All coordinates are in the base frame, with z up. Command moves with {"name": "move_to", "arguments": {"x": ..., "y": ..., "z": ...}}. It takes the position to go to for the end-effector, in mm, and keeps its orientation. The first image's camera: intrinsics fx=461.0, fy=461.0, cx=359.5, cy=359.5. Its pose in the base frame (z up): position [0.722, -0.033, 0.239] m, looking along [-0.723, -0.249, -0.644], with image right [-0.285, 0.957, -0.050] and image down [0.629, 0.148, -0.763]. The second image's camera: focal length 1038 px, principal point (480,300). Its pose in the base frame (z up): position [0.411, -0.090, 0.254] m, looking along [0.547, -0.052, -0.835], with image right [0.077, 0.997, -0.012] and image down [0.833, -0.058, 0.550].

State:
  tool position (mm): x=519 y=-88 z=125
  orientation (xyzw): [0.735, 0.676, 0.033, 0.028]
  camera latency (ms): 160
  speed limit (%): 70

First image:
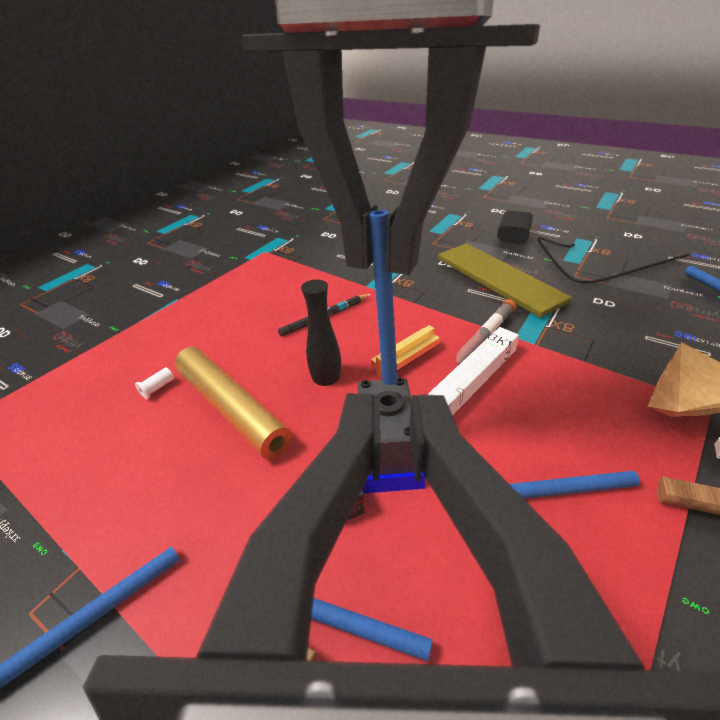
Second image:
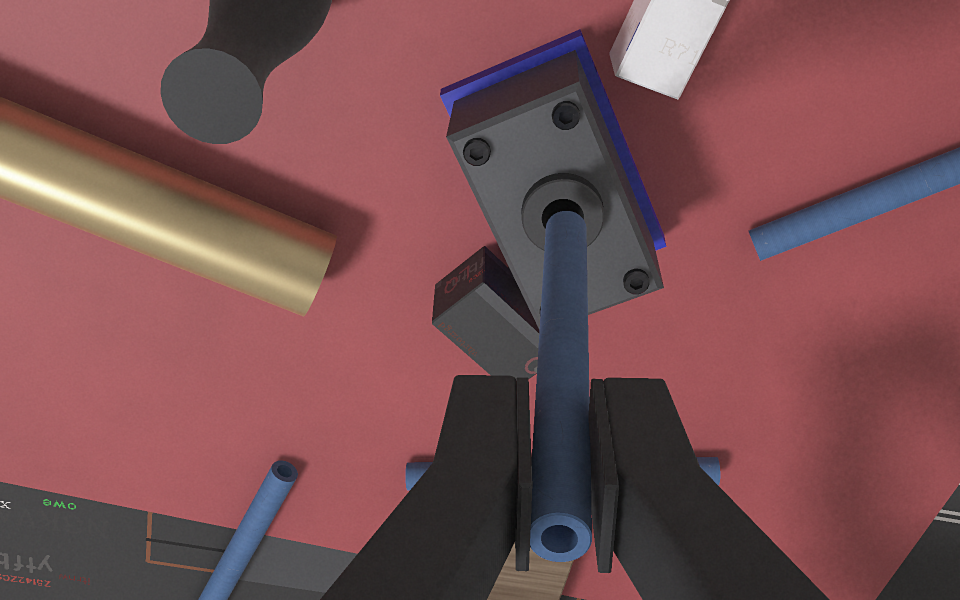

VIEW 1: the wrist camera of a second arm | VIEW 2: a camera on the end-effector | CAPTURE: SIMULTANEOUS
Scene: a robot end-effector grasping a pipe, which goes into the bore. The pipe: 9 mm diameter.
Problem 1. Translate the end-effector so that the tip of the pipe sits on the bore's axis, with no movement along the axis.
{"name": "move_to", "arguments": {"x": 522, "y": -89, "z": 125}}
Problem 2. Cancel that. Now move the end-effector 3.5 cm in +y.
{"name": "move_to", "arguments": {"x": 519, "y": -53, "z": 125}}
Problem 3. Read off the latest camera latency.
160 ms
